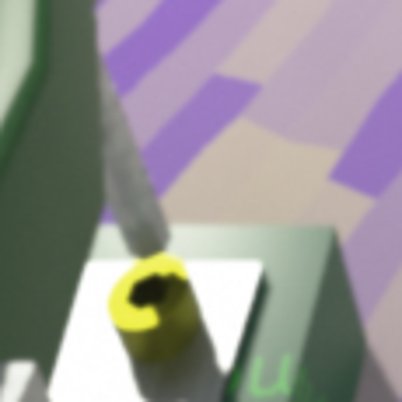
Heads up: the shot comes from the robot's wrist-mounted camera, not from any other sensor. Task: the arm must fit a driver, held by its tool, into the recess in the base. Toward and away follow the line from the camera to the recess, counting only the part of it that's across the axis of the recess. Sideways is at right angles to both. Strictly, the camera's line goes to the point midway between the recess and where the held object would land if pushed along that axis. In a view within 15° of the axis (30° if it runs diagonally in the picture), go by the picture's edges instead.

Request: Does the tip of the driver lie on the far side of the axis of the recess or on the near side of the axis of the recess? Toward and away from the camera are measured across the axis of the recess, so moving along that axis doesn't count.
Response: far side
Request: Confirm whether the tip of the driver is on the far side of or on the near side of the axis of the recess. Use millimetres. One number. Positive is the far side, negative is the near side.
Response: +4.6
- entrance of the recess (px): (147, 290)
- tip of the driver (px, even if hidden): (151, 246)
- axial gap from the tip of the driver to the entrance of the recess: 4.8 mm
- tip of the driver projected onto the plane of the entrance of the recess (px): (158, 263)
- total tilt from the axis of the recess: 0°
